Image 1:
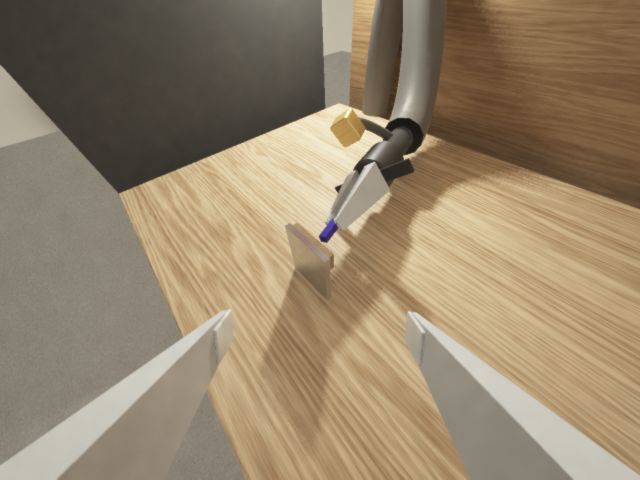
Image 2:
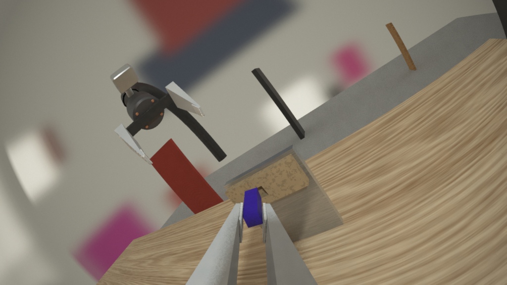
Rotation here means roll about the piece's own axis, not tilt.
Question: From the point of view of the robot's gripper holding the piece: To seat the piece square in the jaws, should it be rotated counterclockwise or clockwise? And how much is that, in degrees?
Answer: 21° clockwise
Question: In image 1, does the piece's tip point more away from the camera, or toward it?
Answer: Toward
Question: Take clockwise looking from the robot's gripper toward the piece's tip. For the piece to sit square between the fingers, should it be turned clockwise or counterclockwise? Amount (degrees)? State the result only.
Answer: 21° clockwise
